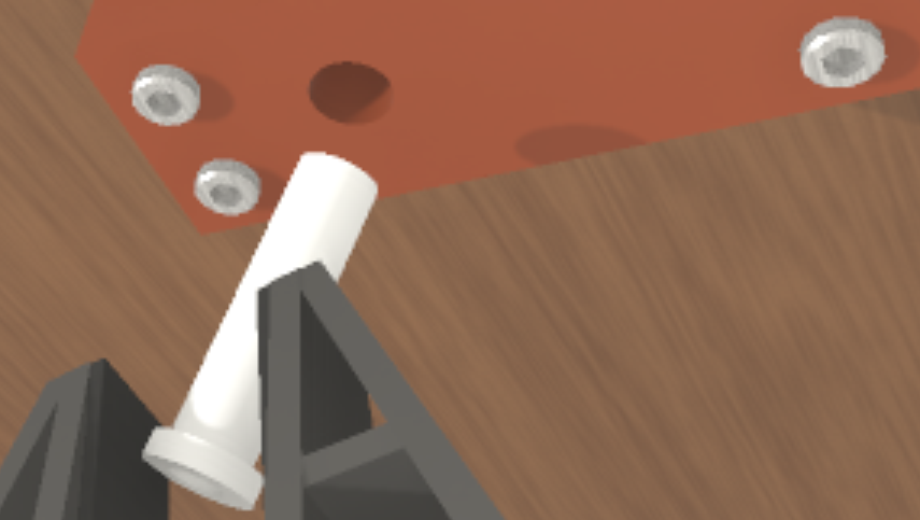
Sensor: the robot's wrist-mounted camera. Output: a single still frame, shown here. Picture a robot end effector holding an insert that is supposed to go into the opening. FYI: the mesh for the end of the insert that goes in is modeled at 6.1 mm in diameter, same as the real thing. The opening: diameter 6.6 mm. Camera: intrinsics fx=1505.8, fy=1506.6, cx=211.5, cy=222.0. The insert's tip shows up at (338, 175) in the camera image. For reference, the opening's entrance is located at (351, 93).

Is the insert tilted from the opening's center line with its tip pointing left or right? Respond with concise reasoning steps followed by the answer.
Tip at (338, 175)
20 mm back along its center line: (223, 423)
If it were straight, that would be at (301, 403)
The difference has a component of 75.6 px left
At about 15.21 px/mm, that's 75.6 / 15.21 = 5.0 mm
Its tail end leans asin(5.0 / 20) = 14° that way, so its tip points right
So: right

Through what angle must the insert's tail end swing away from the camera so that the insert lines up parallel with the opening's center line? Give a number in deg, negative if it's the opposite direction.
-20

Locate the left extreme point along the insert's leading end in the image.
(300, 160)

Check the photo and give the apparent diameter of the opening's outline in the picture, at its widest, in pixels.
86

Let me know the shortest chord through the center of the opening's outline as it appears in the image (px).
62

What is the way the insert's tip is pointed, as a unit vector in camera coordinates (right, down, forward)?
[0.42, -0.85, 0.32]

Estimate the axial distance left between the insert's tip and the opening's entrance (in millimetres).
9.3

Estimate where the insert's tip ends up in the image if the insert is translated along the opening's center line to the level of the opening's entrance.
(353, 87)

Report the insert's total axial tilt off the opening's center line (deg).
24
